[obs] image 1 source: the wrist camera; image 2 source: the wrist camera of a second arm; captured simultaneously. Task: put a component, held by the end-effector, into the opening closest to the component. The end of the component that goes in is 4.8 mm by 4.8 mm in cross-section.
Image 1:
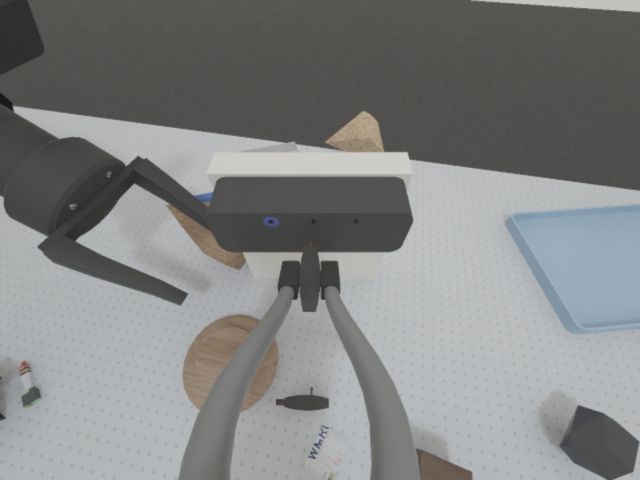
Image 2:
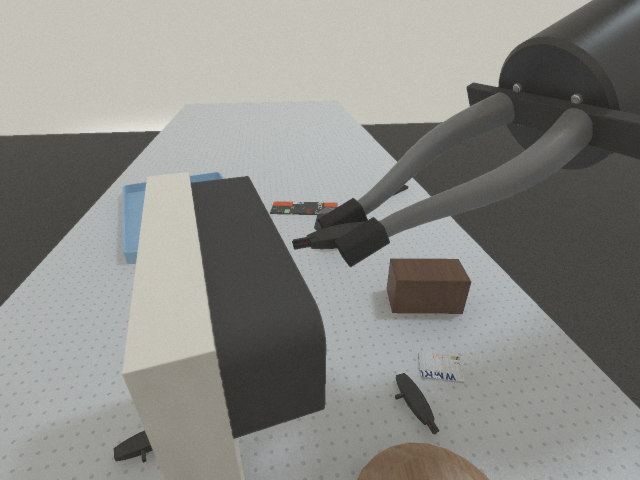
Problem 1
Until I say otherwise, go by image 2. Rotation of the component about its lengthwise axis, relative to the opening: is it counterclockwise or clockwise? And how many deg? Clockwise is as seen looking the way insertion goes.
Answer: Hard to tell from this view: probably between 28 deg clockwise and 5 deg counterclockwise. A closer look or another angle would help.
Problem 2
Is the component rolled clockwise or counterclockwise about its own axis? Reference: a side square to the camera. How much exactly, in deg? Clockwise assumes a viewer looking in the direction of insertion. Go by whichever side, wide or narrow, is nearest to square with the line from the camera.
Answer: Unclear from this view: somewhere between 3 deg clockwise and 42 deg counterclockwise. I'd look again from closer, or from another side.
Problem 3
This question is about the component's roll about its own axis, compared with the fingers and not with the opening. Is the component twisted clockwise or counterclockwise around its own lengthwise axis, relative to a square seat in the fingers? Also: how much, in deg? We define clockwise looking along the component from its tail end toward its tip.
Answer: Hard to tell from this view: somewhere between 12 deg clockwise and 22 deg counterclockwise. I'd look again from closer, or from another side.
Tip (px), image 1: (310, 238)
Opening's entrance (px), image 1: (313, 221)
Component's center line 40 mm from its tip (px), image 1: (309, 298)
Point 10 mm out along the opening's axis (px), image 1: (313, 234)
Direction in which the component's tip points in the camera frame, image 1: [0.00, -0.83, 0.55]
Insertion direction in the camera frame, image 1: [0.00, -0.83, 0.55]
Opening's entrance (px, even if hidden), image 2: (272, 236)
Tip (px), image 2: (293, 244)
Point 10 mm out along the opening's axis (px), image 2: (294, 232)
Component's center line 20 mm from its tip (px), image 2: (333, 237)
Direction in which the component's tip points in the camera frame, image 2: [-0.94, 0.17, -0.29]
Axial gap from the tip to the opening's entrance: 9.1 mm
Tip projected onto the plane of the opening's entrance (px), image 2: (274, 248)
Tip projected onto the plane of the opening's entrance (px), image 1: (311, 226)
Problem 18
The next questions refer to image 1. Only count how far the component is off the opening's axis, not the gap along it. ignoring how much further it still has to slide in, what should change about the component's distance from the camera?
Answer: make it closer
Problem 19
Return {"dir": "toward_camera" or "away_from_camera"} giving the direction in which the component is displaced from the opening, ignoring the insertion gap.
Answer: {"dir": "away_from_camera"}
